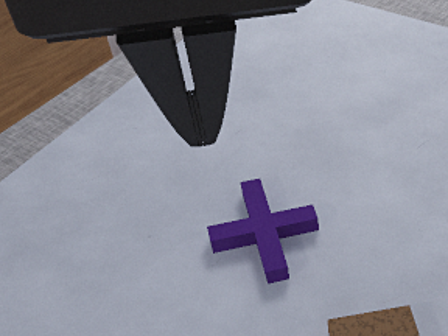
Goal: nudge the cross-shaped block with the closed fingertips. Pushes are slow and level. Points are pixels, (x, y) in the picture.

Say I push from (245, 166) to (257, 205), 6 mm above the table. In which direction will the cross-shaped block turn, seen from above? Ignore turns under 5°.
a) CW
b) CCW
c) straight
c
